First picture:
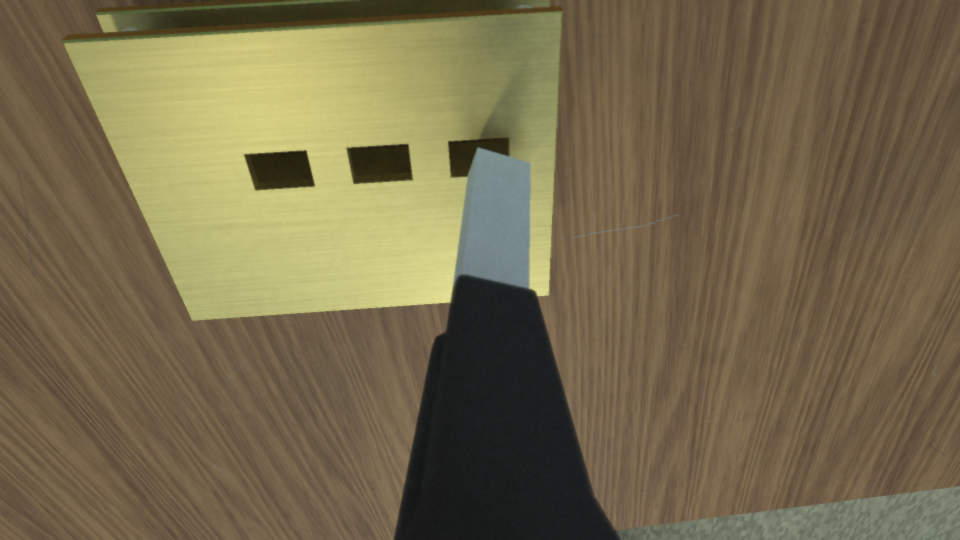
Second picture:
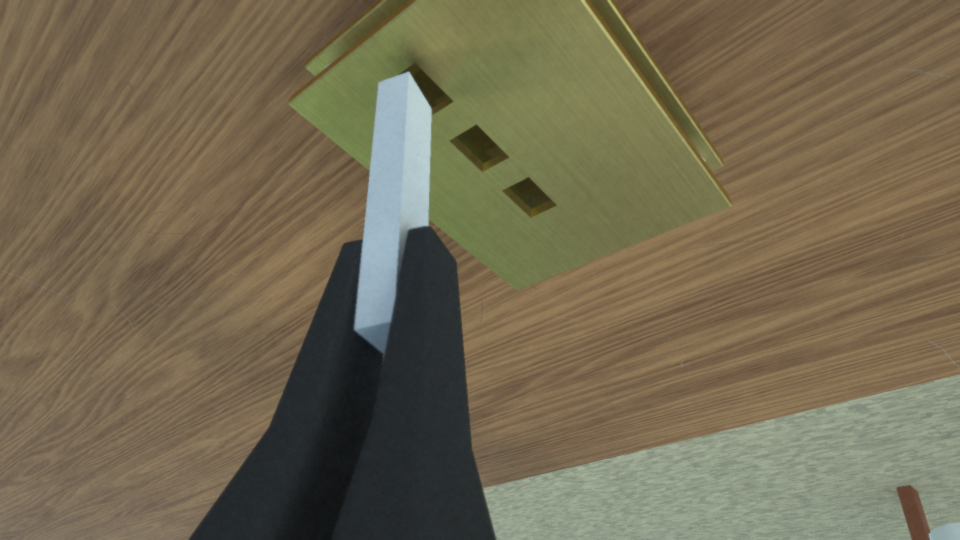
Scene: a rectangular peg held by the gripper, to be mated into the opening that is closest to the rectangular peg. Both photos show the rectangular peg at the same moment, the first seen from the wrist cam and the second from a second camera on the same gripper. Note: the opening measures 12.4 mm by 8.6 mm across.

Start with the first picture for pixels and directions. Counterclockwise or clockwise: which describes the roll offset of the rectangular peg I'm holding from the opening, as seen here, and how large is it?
Clockwise, 18.5°.
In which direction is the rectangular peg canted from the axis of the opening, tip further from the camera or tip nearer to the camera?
Nearer
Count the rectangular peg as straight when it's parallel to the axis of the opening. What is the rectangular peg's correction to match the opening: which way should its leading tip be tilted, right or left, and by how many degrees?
Left, 7.7 degrees
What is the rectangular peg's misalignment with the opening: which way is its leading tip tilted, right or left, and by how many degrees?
Right, 7.7 degrees
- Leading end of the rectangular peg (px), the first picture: (498, 169)
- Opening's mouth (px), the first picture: (479, 157)
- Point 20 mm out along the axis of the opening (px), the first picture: (486, 214)
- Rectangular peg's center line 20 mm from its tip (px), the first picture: (493, 234)
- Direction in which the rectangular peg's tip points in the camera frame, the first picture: [0.06, -0.68, 0.73]
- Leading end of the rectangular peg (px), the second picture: (405, 95)
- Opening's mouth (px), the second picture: (420, 92)
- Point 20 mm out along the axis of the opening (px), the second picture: (405, 153)
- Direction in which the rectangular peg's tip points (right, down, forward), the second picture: [-0.02, -0.83, 0.55]
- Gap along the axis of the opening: 5 mm
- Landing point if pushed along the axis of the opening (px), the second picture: (409, 81)
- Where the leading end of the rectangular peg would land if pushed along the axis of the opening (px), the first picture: (496, 156)
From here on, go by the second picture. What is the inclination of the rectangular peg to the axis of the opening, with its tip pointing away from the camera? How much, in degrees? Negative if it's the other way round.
-1.9
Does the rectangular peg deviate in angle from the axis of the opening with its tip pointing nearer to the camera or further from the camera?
Nearer
